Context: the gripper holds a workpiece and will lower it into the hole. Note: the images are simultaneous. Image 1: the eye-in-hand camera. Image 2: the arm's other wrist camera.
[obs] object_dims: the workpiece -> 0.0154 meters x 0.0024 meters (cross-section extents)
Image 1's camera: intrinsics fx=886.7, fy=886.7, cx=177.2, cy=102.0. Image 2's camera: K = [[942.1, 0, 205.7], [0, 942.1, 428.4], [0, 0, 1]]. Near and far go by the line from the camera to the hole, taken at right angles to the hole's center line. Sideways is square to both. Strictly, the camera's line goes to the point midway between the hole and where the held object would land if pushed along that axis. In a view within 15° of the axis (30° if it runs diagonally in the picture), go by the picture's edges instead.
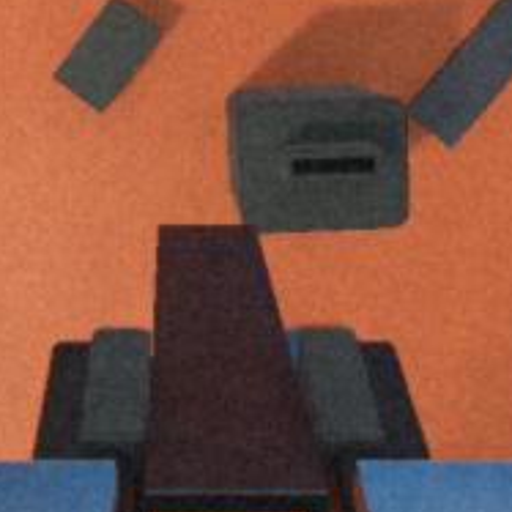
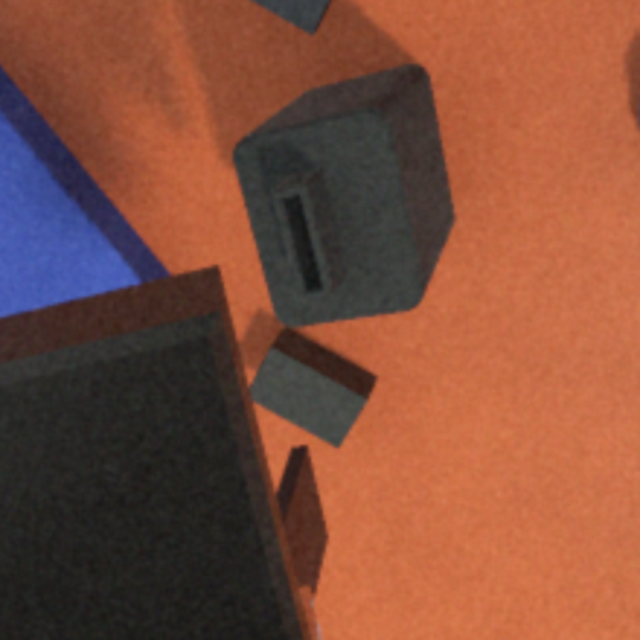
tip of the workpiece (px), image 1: (206, 231)
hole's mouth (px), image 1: (334, 165)
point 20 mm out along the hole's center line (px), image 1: (354, 183)
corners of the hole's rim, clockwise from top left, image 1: (293, 160), (375, 156), (375, 171), (294, 174)
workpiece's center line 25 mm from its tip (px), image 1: (213, 295)
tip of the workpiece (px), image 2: (310, 492)
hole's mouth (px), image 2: (302, 245)
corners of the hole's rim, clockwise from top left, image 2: (281, 199), (298, 195), (321, 289), (305, 291)
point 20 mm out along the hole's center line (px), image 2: (266, 288)
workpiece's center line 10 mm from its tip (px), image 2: (299, 530)
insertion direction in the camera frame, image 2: [0.34, -0.48, 0.81]
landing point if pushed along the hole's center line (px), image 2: (360, 386)
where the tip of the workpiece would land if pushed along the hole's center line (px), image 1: (200, 191)

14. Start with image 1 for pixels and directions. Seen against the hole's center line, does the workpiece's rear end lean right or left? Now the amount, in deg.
0 deg

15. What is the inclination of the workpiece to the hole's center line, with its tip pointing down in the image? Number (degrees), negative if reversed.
-6

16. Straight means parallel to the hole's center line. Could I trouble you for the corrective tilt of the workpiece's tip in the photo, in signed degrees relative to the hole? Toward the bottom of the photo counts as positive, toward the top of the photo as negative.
+6°

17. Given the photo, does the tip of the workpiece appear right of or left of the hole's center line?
left

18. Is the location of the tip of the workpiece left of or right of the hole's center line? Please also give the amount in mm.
26.2 mm left

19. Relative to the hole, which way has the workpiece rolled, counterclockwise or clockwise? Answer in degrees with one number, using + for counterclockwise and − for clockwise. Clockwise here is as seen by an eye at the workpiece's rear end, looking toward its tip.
-2

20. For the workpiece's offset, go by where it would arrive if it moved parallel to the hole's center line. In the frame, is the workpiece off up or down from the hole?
down

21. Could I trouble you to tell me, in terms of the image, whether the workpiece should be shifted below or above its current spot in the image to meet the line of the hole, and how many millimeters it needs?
Above, 5.0 mm

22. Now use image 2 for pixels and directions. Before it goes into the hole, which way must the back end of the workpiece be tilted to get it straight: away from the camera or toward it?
The back end must be tilted 4° away from the camera.

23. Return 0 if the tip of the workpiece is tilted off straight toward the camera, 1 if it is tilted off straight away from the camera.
1
